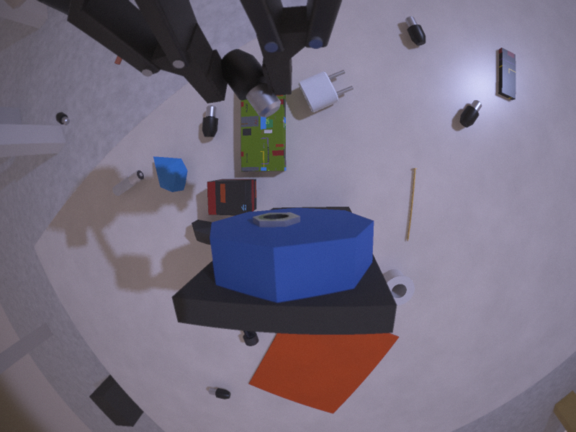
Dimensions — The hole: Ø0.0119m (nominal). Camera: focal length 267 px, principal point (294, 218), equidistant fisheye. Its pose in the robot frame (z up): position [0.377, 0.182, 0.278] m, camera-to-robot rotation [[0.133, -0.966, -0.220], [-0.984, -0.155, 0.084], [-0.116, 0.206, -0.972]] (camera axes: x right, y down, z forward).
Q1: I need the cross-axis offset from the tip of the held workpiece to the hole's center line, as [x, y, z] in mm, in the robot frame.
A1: [-0.1, 0.4, -0.8]

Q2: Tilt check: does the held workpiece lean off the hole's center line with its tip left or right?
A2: Right

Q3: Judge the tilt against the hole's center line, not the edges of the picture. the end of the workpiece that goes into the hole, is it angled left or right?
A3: right

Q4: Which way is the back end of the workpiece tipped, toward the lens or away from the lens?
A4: Away from the lens

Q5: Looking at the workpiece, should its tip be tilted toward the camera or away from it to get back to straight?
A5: away

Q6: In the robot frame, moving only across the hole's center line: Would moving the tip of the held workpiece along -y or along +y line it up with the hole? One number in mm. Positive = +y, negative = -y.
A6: 0

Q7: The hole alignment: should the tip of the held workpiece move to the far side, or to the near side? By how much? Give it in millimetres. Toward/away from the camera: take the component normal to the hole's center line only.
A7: Unclear from this view: probably between 7 mm to the near side and 3 mm to the far side. I'd look again from closer, or from another side.

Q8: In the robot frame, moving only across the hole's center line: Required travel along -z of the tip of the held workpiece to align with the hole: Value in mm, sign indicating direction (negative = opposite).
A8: 1

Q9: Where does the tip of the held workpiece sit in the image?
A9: (272, 111)

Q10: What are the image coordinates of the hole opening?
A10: (276, 216)

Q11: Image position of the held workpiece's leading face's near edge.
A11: (271, 109)

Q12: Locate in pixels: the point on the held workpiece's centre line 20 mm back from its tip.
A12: (247, 78)

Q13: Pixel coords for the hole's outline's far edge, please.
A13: (275, 214)

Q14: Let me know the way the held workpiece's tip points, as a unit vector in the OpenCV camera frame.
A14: [0.57, 0.81, 0.12]

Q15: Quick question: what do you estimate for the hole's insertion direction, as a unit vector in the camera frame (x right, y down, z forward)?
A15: [0.04, 0.98, 0.20]

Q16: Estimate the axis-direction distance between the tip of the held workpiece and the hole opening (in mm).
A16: 47

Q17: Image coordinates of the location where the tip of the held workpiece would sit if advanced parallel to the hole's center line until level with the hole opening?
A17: (276, 216)

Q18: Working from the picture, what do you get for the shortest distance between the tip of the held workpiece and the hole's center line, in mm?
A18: 1
